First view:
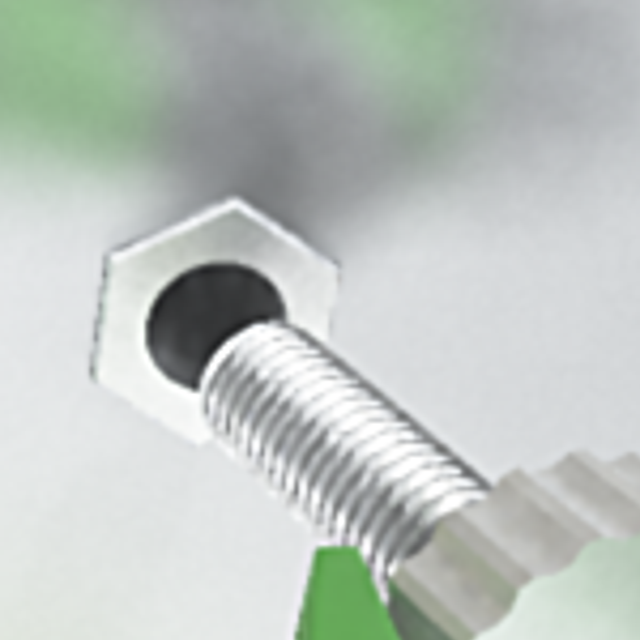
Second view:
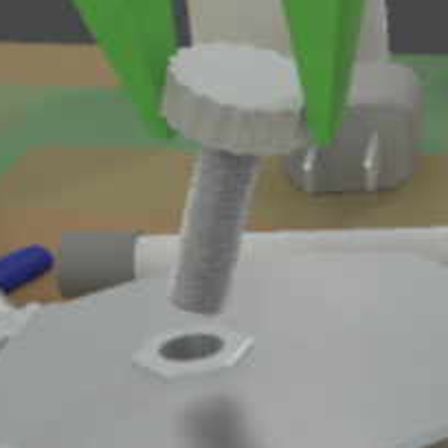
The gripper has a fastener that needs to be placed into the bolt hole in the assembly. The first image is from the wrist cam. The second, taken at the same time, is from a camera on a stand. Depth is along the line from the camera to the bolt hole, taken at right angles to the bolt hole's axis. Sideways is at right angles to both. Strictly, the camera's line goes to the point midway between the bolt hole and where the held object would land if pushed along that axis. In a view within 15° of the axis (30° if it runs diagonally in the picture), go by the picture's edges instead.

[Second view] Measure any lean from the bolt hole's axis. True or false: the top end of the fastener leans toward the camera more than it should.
True

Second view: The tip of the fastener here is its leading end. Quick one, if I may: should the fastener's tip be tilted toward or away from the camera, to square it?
Toward

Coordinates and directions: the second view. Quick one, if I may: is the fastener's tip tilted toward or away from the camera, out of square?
Away

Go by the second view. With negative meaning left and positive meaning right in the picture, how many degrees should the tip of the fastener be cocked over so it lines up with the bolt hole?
16°

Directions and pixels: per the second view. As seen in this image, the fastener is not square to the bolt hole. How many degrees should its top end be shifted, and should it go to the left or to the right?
16 degrees, to the left

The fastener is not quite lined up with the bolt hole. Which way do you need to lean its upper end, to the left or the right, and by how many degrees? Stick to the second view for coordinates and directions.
To the left, 16°

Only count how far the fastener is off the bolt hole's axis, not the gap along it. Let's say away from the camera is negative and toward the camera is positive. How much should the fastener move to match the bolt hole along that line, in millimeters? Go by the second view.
-1 mm

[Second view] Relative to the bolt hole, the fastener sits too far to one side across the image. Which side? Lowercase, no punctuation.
right
